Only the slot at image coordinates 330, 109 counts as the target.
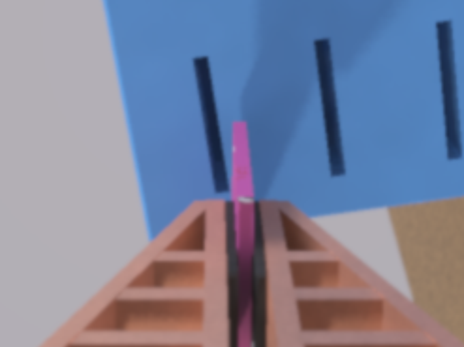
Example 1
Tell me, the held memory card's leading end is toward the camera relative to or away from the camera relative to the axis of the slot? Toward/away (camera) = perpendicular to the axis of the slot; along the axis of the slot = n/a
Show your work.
Leading end at (238, 190), slot at (330, 109)
Gap along the axis ≈ 3.1 mm
Pushed straight in, it lands at (238, 182)
Its miss has a component of 53.6 px away from the camera
Scale that way ≈ 5.52 px/mm
Offset = 53.6 / 5.52 = 9.7 mm
Answer: away

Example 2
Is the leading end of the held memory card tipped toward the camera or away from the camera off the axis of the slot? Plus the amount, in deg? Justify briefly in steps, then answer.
If it were straight, the held memory card would be seen about 26° from end-on
It's seen about 23° from end-on
Its back end leans 26 - 23 = 3° toward the camera, so its leading end points away from the camera
Answer: away, 3 degrees

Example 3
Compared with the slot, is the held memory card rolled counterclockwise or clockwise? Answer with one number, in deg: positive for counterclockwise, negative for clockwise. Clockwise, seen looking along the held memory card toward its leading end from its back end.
-9

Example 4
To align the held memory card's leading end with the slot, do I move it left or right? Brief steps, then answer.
Leading end at (238, 190), slot at (330, 109)
Gap along the axis ≈ 3.1 mm
Pushed straight in, it lands at (238, 182)
Its miss has a component of 105.2 px left
Scale that way ≈ 6.01 px/mm
Offset = 105.2 / 6.01 = 17.5 mm
Answer: right
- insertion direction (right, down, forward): [-0.01, -0.28, 0.96]
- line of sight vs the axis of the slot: 23 degrees
